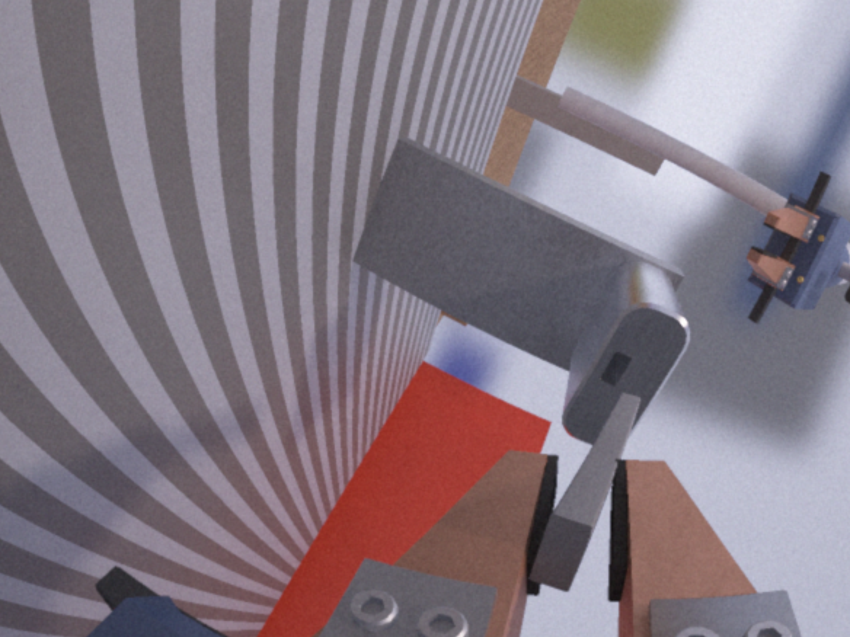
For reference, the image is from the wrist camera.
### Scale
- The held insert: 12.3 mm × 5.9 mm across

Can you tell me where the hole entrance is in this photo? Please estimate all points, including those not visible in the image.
(615, 369)

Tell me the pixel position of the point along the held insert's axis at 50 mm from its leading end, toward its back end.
(599, 472)

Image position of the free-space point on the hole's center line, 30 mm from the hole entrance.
(616, 414)

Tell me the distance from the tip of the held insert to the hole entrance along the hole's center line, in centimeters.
3.21 cm

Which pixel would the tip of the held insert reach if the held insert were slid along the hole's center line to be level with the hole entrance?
(623, 365)

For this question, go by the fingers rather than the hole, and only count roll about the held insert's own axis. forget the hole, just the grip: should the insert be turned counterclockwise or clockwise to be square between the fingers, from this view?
counterclockwise

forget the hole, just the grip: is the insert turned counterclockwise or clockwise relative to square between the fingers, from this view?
clockwise

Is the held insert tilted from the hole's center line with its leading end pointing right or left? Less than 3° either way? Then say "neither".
Right

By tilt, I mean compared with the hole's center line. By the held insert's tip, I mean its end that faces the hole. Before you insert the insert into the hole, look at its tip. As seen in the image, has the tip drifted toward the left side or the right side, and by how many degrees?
The right side, 7 degrees

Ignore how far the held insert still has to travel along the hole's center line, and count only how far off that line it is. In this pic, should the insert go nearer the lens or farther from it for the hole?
Farther

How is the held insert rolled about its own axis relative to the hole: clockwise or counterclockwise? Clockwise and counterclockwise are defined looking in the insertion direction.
Counterclockwise

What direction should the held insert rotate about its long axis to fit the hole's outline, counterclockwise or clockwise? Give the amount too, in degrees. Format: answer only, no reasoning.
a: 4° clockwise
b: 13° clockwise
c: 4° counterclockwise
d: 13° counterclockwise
b

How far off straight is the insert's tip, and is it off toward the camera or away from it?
19°, away from the camera

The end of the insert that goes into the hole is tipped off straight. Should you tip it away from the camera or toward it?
toward

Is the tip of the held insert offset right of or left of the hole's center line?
Right

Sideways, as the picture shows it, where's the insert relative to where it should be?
Too far right
